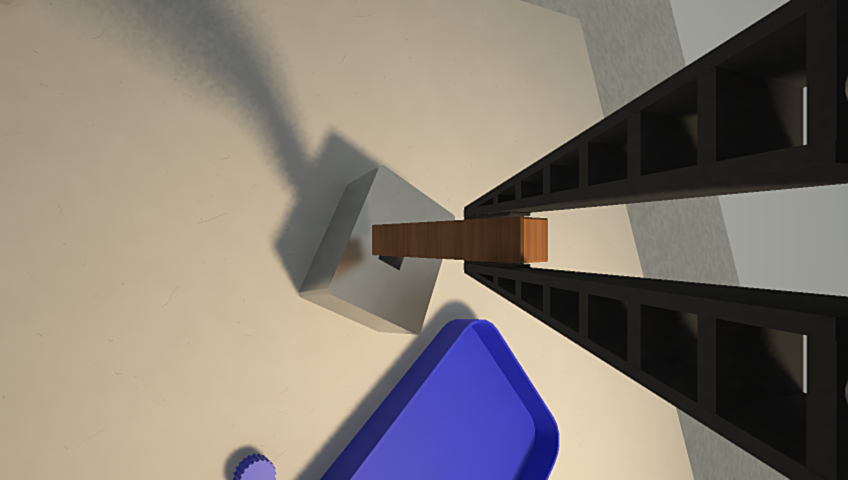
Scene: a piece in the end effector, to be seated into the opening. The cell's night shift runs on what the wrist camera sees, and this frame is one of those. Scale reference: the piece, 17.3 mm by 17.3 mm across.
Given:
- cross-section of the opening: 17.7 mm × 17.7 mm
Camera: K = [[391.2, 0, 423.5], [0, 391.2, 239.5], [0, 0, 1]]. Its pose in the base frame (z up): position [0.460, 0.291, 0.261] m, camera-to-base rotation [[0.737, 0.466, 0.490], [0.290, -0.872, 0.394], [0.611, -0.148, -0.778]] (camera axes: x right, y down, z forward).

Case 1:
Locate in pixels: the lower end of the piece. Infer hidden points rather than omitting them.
x=383, y=240
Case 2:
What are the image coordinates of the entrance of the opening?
x=393, y=252
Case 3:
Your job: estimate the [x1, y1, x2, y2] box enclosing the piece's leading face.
[372, 226, 394, 253]
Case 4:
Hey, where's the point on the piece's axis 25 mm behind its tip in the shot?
x=409, y=240
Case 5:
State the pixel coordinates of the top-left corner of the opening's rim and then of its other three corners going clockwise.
x=387, y=234, x=407, y=247, x=399, y=270, x=378, y=258
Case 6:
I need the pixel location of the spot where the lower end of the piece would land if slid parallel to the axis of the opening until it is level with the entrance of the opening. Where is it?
x=366, y=244
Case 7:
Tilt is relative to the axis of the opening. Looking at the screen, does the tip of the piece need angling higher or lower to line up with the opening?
Lower
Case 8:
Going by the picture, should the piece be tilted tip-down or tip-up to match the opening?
tip-down
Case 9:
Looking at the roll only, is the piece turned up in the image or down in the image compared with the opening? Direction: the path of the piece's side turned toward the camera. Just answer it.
down
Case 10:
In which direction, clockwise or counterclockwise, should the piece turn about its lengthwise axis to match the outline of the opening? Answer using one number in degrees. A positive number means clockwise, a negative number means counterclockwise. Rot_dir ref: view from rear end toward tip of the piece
28
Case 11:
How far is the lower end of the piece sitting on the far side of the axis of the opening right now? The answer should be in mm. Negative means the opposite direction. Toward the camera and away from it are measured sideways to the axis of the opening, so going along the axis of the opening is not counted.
-18
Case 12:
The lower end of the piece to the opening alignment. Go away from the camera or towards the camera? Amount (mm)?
18 mm away
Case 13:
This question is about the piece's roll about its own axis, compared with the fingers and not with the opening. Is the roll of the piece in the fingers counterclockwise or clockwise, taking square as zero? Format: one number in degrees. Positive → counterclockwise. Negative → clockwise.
0
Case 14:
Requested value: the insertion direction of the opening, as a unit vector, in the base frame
[0.00, 0.00, -1.00]
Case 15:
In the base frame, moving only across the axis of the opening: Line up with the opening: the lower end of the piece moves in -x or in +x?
+x
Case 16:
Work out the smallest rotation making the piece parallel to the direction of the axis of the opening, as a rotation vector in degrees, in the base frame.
[-7, -5, 0]
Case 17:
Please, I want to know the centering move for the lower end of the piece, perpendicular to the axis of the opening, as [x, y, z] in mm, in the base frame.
[19.7, 4.3, 0.0]
